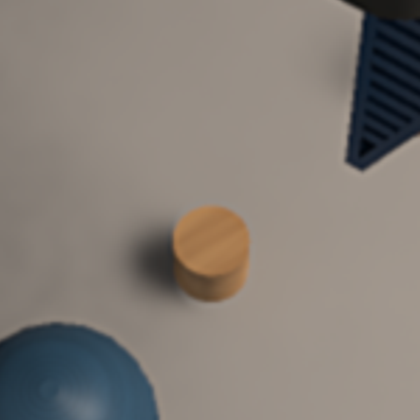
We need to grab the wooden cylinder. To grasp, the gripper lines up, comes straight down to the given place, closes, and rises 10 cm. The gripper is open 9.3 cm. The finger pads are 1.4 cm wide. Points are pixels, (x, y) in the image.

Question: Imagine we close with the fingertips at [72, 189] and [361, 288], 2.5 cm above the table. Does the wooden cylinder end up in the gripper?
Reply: No.
